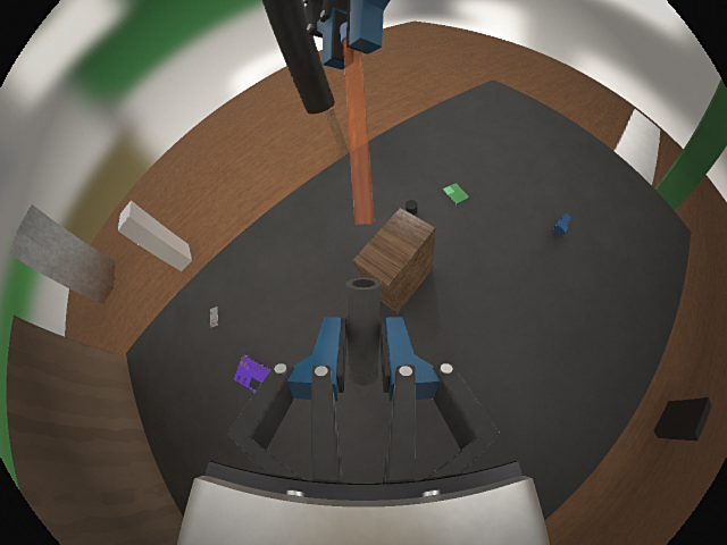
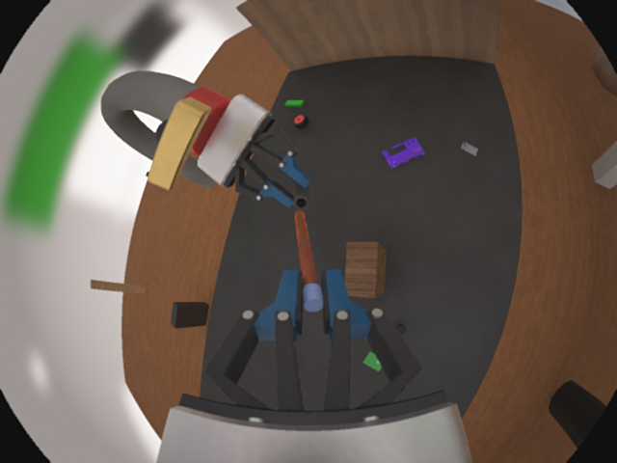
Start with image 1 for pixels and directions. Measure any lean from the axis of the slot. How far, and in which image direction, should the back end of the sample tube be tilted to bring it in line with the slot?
4° to the right
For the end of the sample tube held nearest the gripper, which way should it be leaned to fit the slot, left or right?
right
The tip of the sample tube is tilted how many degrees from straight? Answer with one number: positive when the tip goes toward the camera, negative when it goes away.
+5°
